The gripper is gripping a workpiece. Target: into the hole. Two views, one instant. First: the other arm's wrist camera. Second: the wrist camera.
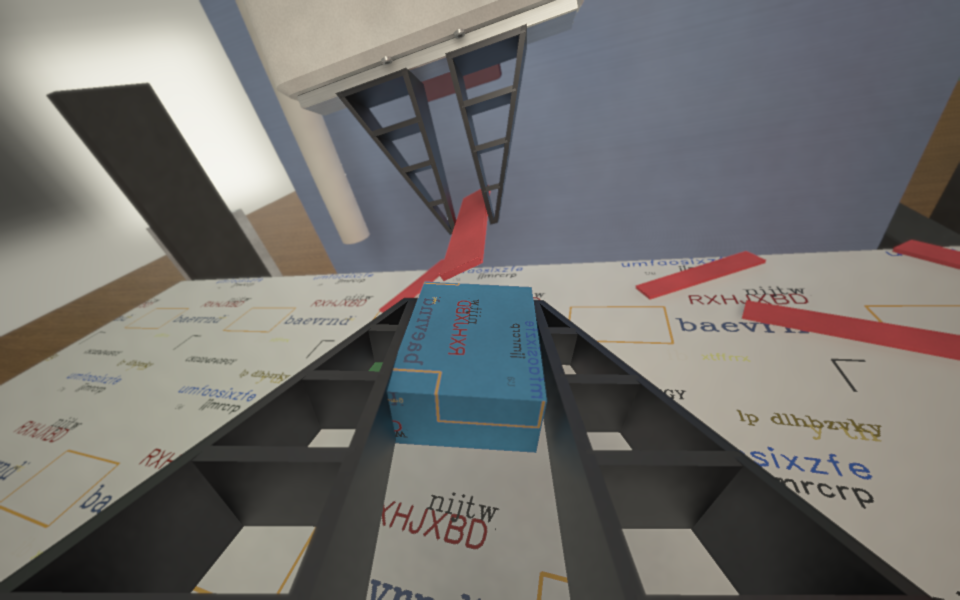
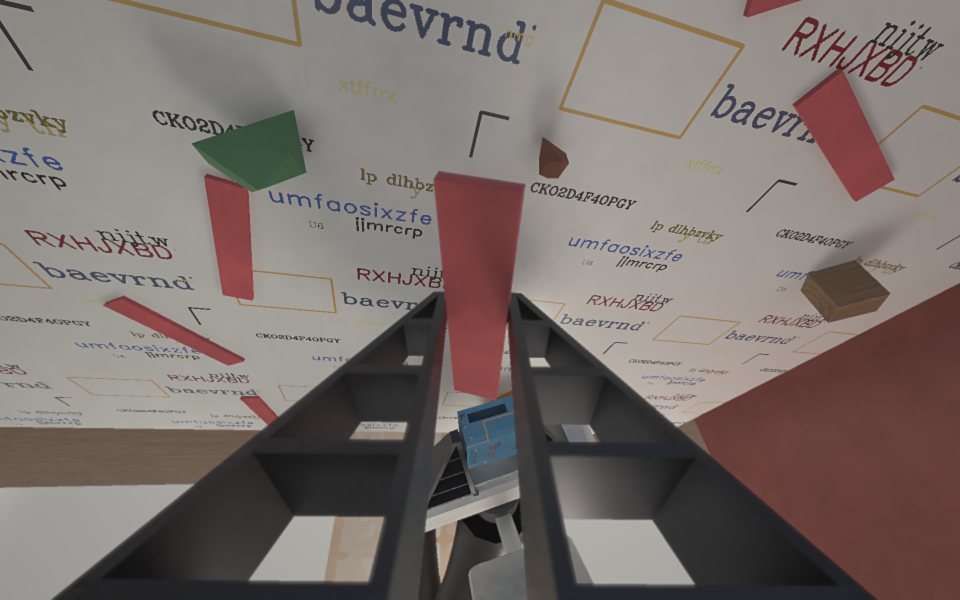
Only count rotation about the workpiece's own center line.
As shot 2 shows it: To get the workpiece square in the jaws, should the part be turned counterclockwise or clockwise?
Counterclockwise
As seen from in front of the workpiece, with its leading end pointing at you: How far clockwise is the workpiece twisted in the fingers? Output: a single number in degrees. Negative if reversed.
-13.6
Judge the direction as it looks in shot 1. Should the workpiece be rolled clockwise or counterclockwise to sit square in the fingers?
Clockwise
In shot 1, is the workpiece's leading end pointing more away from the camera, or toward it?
Toward
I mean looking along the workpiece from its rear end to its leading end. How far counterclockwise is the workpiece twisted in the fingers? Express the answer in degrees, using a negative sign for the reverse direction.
-13.6
